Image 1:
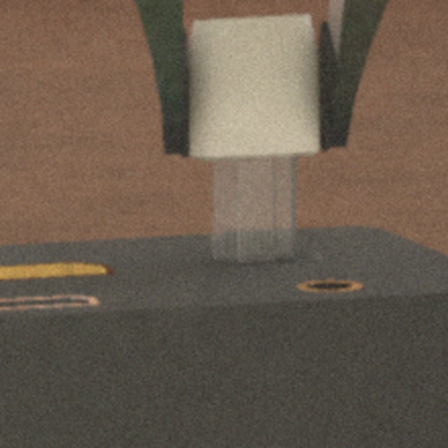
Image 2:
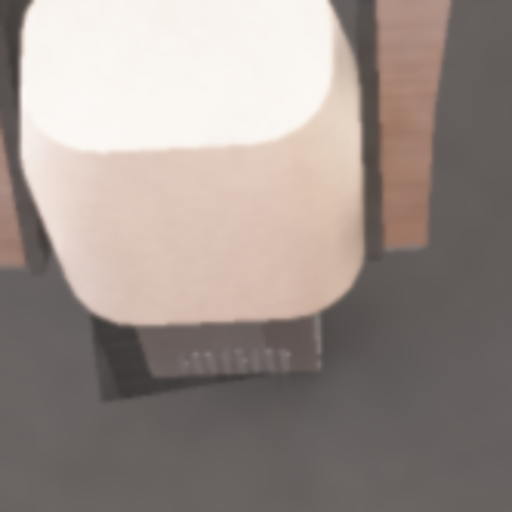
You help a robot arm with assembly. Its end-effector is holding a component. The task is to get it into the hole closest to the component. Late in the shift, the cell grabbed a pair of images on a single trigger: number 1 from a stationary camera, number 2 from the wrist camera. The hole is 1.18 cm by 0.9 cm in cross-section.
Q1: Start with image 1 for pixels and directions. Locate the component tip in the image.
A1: (253, 257)
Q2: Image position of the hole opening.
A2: (281, 257)
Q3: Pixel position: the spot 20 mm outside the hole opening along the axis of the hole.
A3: (280, 120)
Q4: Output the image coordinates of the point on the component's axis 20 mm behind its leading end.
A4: (252, 120)
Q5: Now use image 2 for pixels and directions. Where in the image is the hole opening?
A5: (178, 344)
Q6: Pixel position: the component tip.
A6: (236, 331)
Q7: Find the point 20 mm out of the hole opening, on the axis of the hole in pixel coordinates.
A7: (137, 203)
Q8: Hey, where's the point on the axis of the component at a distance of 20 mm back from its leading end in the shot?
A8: (205, 189)
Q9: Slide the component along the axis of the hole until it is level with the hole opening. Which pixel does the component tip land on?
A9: (236, 332)
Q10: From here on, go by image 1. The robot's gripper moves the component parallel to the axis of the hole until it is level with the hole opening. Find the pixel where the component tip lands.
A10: (253, 259)
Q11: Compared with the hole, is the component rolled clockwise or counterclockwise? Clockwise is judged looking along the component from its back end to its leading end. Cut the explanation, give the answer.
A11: clockwise
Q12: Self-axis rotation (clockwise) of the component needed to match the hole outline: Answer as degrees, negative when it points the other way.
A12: -8
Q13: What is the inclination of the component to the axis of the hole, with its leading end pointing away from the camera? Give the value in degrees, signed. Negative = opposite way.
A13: 0
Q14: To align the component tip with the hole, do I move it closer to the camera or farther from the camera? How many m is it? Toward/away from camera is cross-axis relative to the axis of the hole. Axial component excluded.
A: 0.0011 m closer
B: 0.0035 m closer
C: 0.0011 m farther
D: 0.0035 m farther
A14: C
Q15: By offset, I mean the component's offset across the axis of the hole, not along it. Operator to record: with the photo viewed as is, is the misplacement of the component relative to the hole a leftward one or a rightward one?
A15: Leftward
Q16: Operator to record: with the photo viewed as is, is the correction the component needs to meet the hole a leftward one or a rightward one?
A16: Rightward
